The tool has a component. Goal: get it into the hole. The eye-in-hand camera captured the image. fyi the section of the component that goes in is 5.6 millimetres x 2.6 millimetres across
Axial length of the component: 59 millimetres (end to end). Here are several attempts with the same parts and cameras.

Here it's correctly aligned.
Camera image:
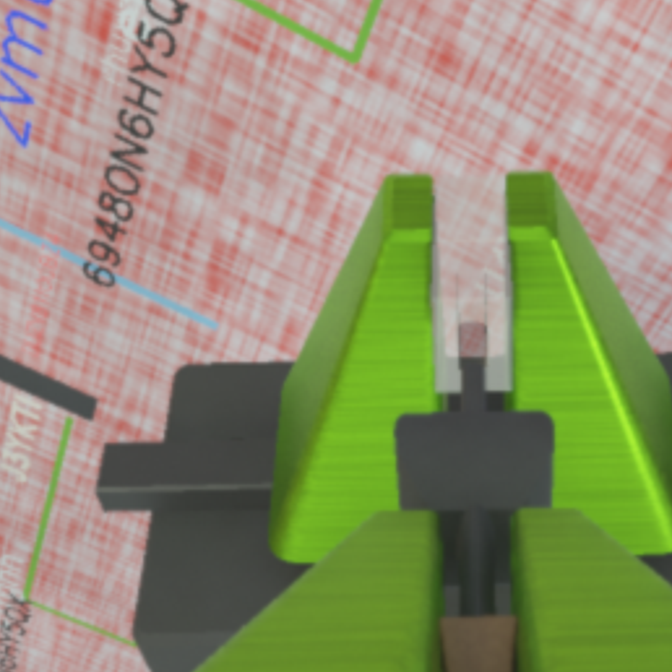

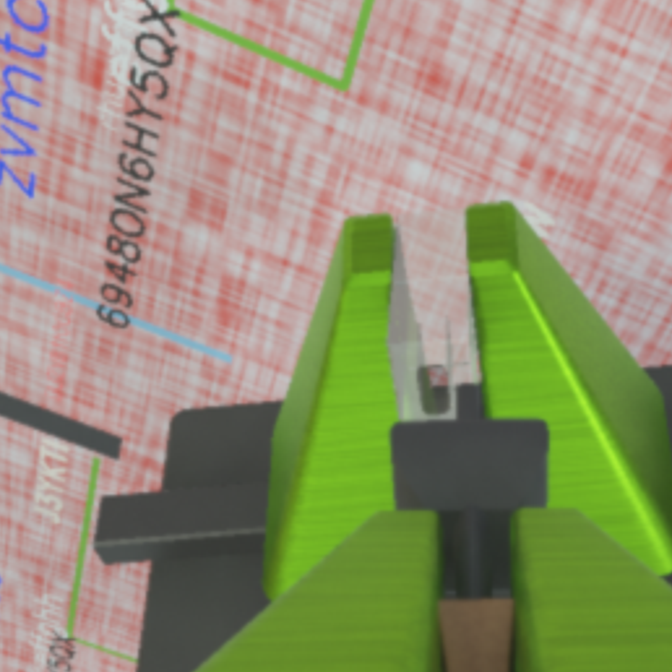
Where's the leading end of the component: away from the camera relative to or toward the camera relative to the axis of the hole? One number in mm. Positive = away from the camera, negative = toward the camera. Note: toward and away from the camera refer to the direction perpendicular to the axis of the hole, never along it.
-0.2

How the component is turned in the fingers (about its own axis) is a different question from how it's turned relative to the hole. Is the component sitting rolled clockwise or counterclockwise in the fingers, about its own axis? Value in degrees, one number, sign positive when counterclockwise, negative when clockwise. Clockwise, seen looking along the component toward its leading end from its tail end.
0

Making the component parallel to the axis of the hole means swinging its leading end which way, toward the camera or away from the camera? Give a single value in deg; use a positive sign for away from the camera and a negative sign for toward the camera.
-5

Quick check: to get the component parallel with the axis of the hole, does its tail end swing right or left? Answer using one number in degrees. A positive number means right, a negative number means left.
-1

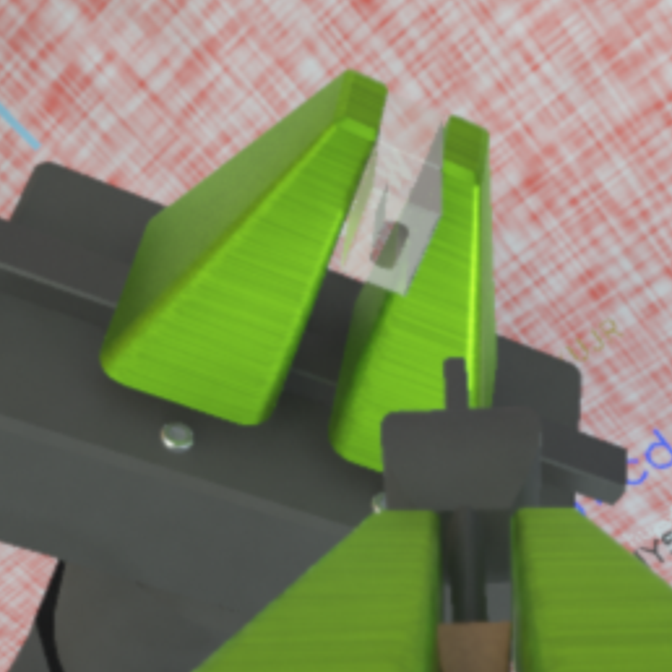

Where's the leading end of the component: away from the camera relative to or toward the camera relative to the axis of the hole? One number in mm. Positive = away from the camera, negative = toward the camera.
0.1

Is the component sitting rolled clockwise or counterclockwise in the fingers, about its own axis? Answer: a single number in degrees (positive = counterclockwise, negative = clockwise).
0

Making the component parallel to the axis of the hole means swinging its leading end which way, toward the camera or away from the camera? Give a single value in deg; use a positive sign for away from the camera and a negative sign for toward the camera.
1

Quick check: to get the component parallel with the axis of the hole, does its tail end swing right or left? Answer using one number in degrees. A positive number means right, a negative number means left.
-2

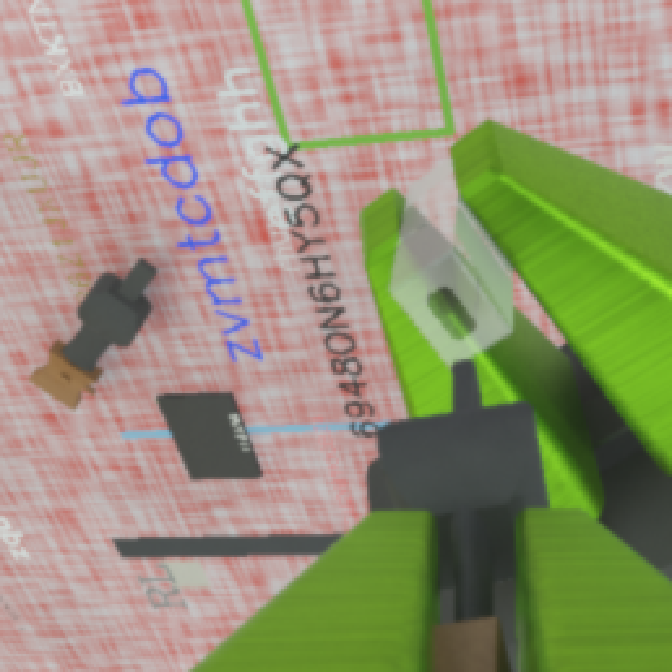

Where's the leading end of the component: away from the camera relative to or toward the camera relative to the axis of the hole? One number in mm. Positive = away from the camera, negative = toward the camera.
2.2

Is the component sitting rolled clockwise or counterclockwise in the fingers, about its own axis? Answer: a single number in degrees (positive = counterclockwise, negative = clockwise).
9

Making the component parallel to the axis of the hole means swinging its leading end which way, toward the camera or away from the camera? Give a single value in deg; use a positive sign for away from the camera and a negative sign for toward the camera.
4

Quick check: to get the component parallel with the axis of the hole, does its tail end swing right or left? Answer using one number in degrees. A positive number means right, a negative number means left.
-3

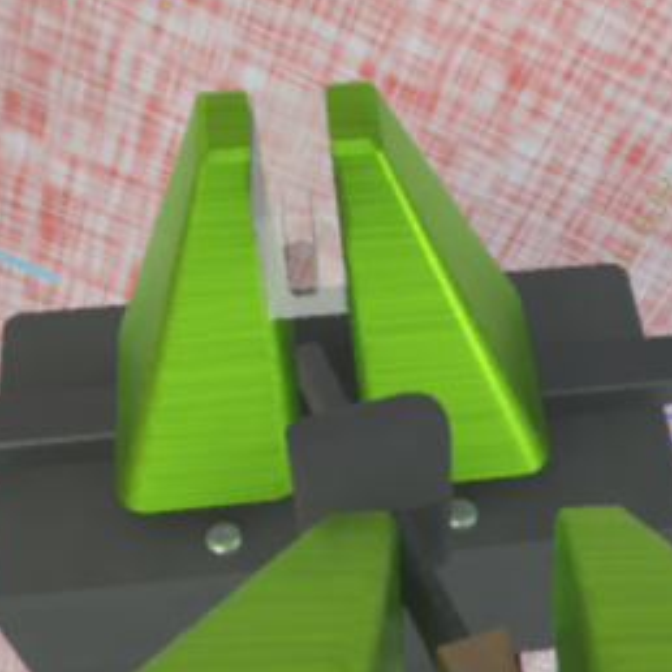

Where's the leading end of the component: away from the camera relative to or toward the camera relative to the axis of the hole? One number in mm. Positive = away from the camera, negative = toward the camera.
4.0

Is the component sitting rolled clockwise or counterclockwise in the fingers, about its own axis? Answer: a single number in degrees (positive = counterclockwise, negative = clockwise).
-2

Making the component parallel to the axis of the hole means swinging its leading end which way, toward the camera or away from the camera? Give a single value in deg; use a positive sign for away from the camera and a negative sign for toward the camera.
5

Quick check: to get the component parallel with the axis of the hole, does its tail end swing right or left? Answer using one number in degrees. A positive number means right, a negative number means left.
-15

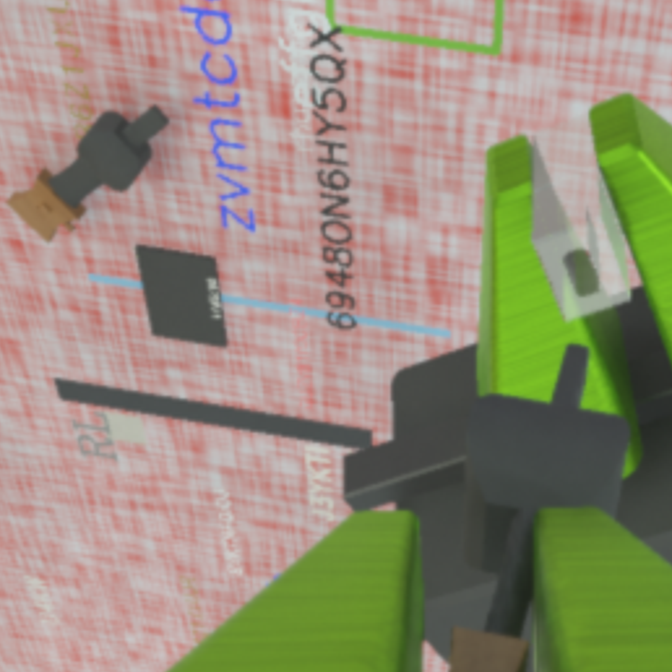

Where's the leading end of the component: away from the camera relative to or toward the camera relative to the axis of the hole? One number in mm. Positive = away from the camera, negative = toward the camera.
-3.9

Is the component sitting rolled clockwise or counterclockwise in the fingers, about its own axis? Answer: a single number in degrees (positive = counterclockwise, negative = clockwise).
-3

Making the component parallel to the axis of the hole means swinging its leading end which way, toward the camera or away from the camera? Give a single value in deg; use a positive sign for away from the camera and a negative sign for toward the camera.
3

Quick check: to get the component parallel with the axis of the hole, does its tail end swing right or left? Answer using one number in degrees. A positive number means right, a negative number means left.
11

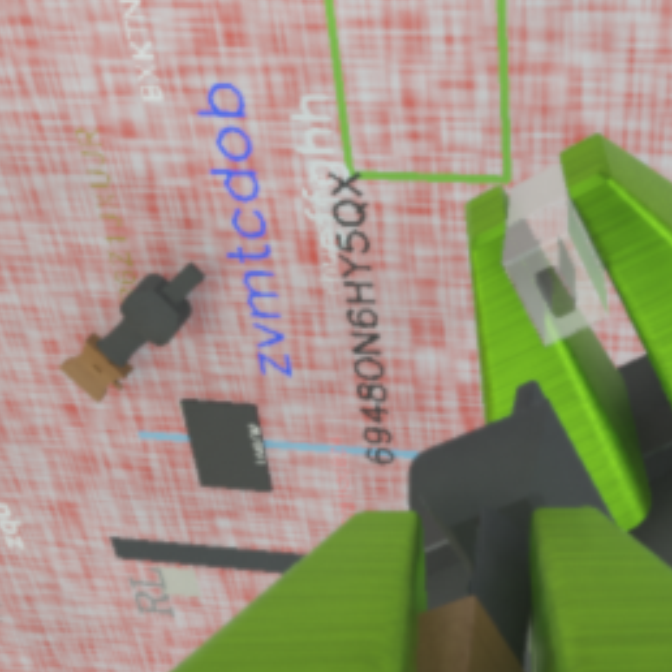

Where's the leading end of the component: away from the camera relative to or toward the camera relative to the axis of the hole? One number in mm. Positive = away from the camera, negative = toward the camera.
3.7

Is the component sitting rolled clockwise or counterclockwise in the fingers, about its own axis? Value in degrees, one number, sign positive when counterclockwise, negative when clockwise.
28

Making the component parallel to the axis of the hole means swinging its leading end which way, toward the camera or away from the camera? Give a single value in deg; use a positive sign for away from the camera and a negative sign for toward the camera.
4

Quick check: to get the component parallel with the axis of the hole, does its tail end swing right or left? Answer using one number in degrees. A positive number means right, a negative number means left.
4

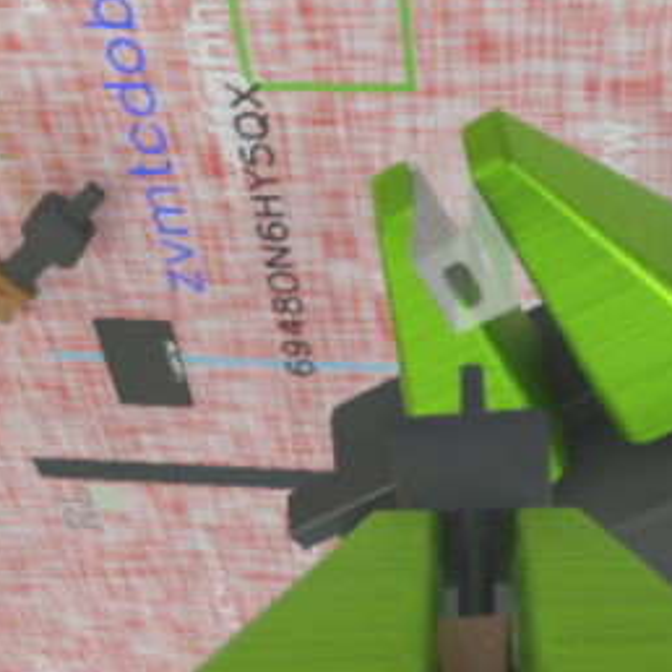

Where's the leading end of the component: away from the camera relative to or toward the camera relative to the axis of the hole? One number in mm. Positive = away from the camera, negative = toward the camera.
-2.9

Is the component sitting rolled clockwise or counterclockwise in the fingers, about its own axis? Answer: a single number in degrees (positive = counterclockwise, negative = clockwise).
3

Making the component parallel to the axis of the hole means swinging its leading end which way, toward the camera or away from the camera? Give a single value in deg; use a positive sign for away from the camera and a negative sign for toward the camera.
0

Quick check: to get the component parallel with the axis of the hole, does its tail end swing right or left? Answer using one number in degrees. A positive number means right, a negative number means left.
0
